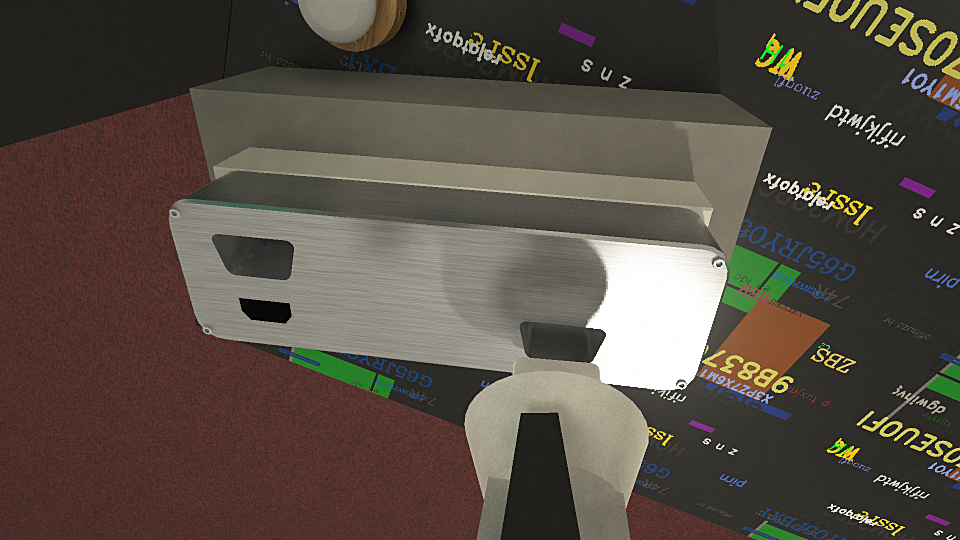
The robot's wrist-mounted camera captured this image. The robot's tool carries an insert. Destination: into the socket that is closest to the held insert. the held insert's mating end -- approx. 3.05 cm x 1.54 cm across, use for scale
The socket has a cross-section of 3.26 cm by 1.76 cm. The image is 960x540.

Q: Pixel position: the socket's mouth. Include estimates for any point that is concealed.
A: (560, 343)
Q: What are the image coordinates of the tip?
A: (555, 376)
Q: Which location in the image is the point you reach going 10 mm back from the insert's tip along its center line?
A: (555, 394)
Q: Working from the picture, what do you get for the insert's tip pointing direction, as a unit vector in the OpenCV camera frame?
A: [0.14, -0.46, 0.88]
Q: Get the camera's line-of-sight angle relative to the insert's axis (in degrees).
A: 39
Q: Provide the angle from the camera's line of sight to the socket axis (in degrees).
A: 37
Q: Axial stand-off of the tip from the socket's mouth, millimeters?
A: 12.8 mm
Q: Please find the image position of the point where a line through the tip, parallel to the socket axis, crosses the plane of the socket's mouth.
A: (555, 354)
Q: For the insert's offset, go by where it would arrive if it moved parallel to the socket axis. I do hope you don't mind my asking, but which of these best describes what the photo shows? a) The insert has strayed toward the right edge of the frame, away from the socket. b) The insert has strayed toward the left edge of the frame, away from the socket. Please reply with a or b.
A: b
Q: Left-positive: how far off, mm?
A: 2.0 mm
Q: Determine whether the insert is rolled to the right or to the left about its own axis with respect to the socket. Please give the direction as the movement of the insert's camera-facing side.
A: Left
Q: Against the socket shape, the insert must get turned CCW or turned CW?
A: CW
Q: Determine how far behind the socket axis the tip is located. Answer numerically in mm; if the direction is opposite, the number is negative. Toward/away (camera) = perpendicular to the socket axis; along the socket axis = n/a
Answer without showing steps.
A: 5.2
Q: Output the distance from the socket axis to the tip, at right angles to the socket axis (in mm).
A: 5.6
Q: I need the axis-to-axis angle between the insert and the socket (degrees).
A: 2
